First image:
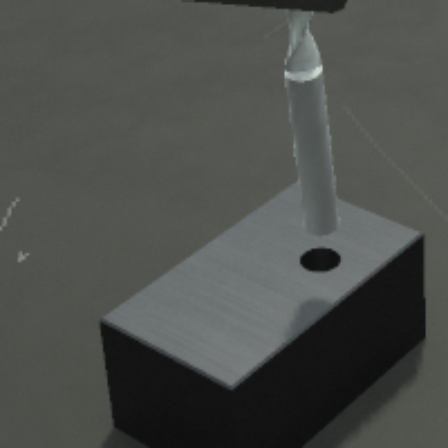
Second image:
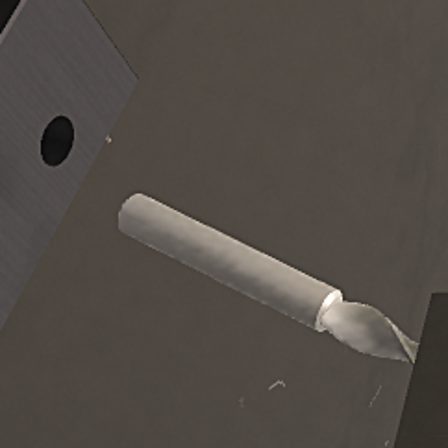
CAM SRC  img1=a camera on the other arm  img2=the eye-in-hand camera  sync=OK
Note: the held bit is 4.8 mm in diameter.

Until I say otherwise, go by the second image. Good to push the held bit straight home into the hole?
Not yet. Tilt the held bit's rear end 9° up in the image, pivoting on its leading end. Move the held bit 5 mm up in the image and 2 mm toward the camera. Then push it straight in.

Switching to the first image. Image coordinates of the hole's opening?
[320, 259]

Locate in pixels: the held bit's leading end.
[321, 226]

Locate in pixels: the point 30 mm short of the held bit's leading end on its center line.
[300, 49]

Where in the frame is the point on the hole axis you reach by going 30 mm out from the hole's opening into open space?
[310, 75]

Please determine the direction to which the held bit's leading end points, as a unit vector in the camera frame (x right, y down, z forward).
[0.09, 0.81, 0.58]

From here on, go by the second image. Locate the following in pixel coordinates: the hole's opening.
[57, 141]

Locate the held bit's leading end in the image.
[129, 211]

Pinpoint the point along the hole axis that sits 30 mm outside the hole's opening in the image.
[291, 205]

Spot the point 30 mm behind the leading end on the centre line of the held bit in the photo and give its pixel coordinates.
[354, 323]

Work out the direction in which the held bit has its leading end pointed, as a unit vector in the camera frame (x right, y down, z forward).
[-0.86, -0.40, 0.32]

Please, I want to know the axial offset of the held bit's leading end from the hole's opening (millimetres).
10 mm

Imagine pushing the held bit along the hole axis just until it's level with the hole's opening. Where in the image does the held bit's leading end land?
[56, 190]

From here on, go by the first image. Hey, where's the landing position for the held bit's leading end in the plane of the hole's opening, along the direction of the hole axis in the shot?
[325, 285]
